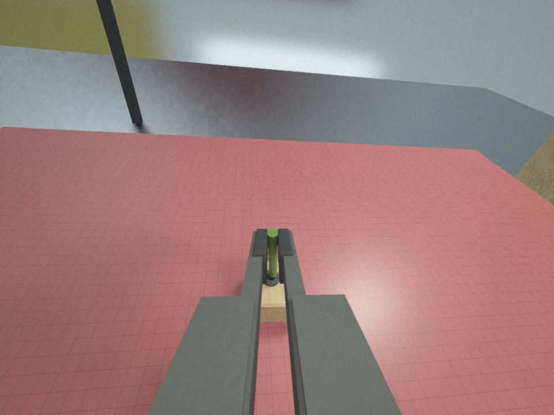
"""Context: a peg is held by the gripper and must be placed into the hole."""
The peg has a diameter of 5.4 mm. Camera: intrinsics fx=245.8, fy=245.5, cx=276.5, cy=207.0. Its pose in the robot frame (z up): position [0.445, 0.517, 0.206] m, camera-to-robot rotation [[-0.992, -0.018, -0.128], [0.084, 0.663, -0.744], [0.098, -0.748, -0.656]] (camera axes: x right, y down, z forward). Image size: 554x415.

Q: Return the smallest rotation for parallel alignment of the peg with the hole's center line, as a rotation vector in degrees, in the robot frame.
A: [11, -6, 0]
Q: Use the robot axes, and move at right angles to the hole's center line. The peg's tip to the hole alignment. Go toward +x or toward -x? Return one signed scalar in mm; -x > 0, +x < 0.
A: -1
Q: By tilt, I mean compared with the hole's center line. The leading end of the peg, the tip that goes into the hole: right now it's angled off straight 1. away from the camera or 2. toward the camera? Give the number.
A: 1
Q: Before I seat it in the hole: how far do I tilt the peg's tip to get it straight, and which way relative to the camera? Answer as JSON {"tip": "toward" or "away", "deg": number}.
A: {"tip": "toward", "deg": 12.0}
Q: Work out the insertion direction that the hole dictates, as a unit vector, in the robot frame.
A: [0.00, 0.00, -1.00]
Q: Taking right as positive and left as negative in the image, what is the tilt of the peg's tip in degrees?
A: 3.7°
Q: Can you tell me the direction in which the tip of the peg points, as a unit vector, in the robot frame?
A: [-0.10, -0.19, -0.98]
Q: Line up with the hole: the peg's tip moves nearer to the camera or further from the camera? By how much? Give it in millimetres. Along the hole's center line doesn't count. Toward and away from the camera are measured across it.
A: 1 mm nearer
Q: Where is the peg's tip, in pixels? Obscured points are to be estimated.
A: (273,273)
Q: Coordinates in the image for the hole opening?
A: (270,276)
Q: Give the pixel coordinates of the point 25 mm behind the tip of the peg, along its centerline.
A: (272,257)
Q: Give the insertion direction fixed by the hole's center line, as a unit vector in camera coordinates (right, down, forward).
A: [-0.10, 0.75, 0.66]
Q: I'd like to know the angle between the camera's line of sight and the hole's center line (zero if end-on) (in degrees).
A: 33.3
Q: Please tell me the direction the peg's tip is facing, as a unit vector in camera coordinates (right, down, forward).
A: [-0.01, 0.61, 0.80]
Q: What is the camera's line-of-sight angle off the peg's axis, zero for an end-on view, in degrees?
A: 22.2
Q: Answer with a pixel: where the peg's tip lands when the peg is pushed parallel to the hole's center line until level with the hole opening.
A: (272,275)
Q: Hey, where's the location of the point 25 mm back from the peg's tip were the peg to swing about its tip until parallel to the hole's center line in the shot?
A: (276,249)
